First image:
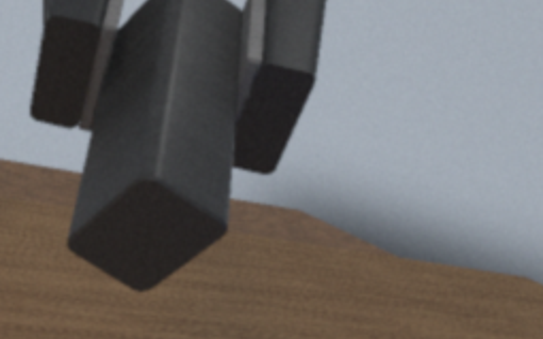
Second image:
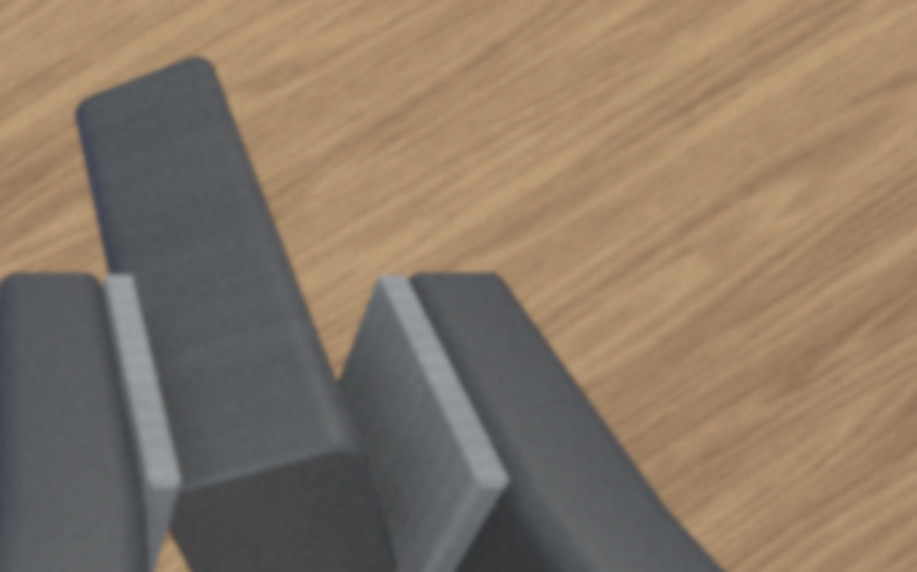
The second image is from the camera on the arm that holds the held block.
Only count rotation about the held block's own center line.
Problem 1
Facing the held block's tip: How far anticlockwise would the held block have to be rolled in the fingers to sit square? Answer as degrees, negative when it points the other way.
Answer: 25
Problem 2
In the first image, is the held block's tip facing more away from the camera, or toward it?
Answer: toward
